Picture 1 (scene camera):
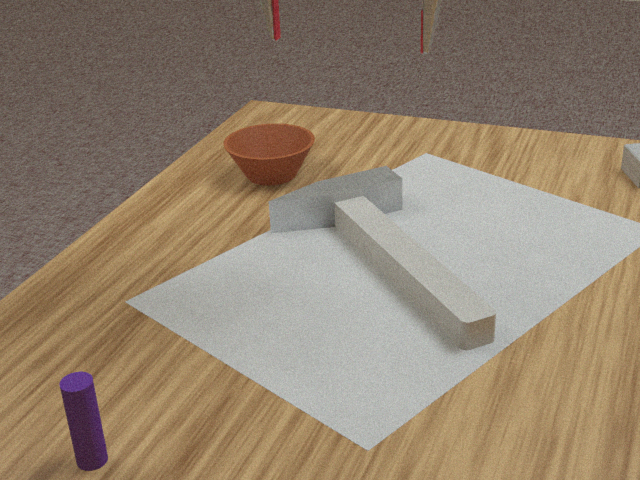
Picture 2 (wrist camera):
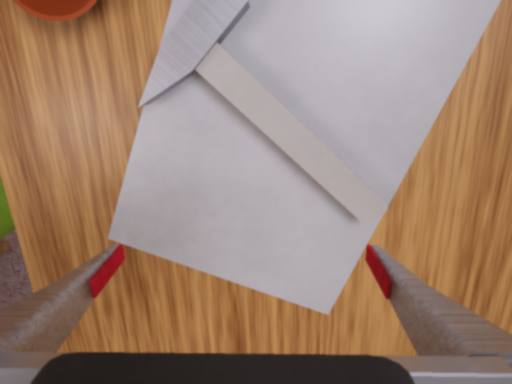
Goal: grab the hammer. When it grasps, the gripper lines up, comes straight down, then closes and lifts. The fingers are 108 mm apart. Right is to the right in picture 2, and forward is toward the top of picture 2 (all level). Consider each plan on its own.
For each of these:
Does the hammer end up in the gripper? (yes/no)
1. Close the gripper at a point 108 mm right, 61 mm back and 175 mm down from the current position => no
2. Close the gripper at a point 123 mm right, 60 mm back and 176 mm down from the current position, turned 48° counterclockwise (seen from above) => no
